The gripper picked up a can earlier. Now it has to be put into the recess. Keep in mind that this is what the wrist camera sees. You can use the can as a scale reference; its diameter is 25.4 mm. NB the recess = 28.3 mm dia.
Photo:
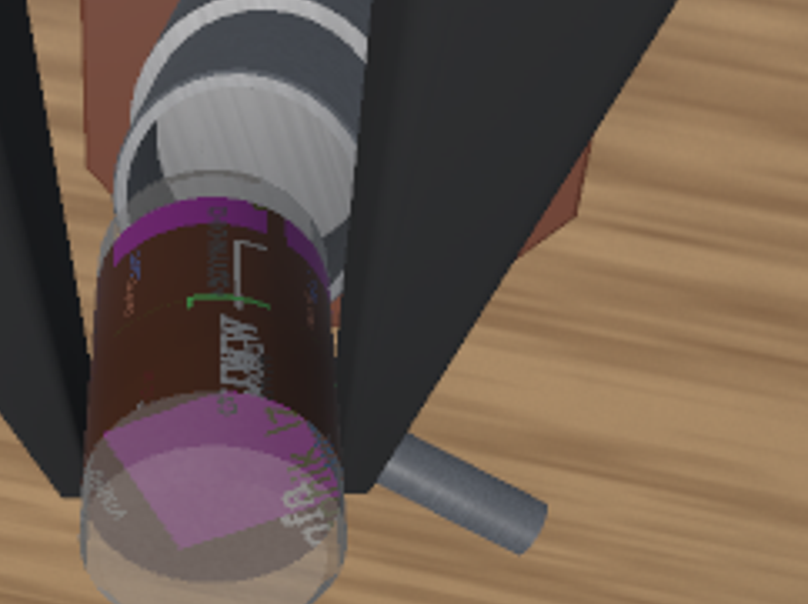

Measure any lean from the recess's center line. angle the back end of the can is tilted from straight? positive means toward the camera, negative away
-7°
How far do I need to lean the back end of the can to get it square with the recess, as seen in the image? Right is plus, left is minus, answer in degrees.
-12°
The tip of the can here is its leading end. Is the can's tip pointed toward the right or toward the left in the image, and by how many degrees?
Toward the left, 12°
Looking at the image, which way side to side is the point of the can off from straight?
Left
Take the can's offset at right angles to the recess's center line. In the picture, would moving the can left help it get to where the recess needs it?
No
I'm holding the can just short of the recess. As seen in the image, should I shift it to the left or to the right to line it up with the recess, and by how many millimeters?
To the right, 1 mm
